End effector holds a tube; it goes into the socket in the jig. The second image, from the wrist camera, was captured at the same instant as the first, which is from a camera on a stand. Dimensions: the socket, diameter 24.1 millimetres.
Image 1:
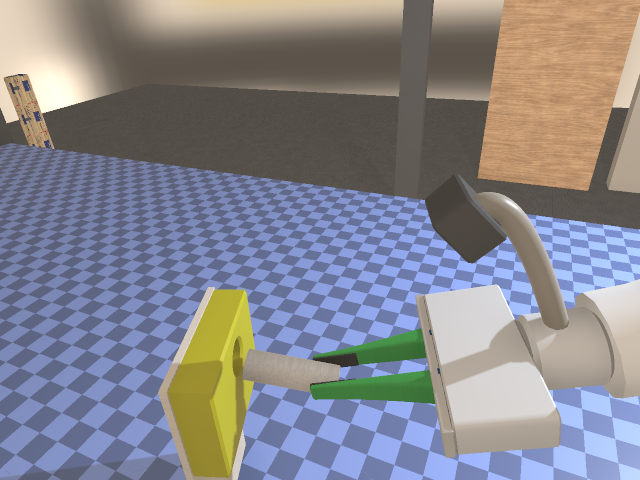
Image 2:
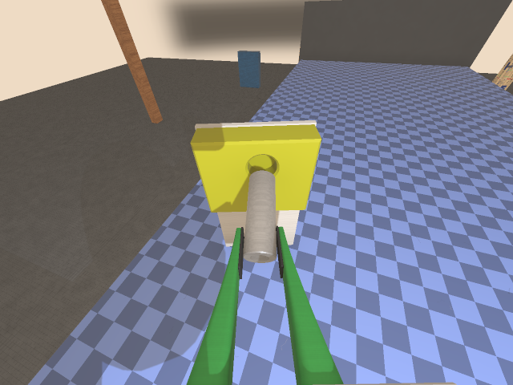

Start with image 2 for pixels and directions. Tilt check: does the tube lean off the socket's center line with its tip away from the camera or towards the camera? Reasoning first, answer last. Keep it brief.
Tip at (262, 179)
50 mm back along its center line: (260, 237)
If it were straight, that would be at (264, 230)
The difference has a component of 6.9 px away from the camera
At about 0.87 px/mm, that's 6.9 / 0.87 = 7.9 mm
Its tail end leans asin(7.9 / 50) = 9° that way, so its tip points towards the camera
Answer: Towards
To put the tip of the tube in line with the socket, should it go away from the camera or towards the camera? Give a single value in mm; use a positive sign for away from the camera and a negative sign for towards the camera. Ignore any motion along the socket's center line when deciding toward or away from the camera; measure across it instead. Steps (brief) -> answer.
Image 2: tip at (262, 179), socket at (262, 168)
Image 1: tip at (246, 364), socket at (238, 356)
Let g be the gap along the axis, d the offset away from image 2's camera, and s the offset to the right in image 2
s ≈ -0.5 mm
In image 2 it looks 8.6 mm out along the axis: 0.61 g + 0.79 d = 8.6
In image 1 it looks 6.3 mm out along the axis: 0.97 g + 0.18 d + 0.17 s = 6.3
Solving: g = 5.3 mm, d = 6.8 mm
Answer: -6.8
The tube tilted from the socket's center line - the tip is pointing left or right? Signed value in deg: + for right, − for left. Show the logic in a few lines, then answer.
Tip at (262, 179)
50 mm back along its center line: (260, 237)
If it were straight, that would be at (264, 230)
The difference has a component of 5.1 px left
At about 1.54 px/mm, that's 5.1 / 1.54 = 3.3 mm
Its tail end leans asin(3.3 / 50) = 4° that way, so its tip points right
Answer: +4
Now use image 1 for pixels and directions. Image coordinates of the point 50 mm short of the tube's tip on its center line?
(318, 377)
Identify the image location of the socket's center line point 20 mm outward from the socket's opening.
(266, 356)
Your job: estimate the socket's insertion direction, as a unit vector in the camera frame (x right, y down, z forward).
[-1.00, 0.00, 0.09]
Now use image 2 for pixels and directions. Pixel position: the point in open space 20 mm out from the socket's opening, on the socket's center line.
(263, 185)
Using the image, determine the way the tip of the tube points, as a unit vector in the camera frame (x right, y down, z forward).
[0.04, -0.81, 0.59]
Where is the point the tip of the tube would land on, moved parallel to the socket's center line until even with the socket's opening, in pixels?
(262, 175)
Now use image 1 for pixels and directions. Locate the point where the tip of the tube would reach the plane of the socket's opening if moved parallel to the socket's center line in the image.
(239, 363)
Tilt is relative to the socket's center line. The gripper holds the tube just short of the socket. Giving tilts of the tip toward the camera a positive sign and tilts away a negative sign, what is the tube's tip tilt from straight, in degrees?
+4°
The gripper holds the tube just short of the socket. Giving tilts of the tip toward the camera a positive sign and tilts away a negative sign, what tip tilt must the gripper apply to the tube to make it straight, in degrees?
-4°
